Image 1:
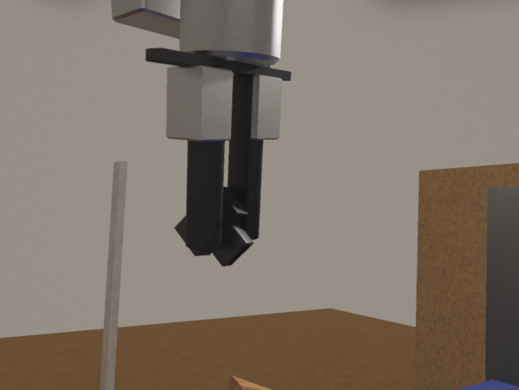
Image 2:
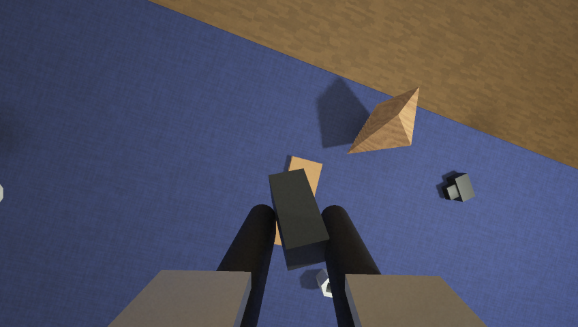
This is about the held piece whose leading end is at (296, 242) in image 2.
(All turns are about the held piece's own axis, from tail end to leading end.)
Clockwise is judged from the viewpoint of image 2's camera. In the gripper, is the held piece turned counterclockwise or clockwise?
counterclockwise
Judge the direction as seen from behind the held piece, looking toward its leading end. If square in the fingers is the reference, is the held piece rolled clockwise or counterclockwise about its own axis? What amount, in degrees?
counterclockwise, 15°
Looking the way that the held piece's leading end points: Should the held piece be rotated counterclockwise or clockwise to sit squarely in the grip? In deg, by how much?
clockwise, 15°
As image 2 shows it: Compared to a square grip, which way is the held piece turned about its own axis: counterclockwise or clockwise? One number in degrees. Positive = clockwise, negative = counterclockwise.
-15
